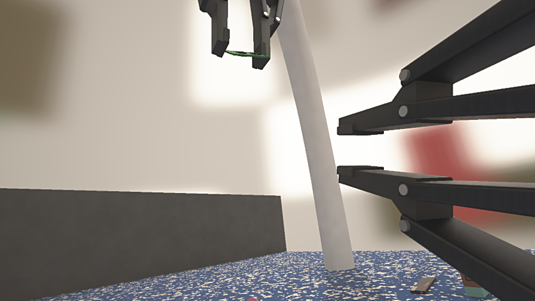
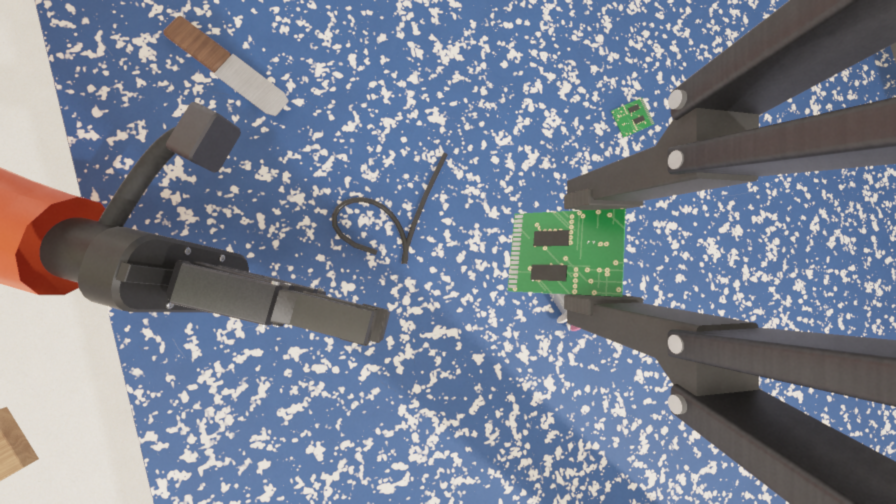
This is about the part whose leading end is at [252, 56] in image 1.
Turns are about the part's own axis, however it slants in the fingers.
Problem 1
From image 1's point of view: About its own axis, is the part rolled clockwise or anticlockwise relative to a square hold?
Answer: Anticlockwise

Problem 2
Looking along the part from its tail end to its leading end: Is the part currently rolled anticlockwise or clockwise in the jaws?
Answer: Clockwise
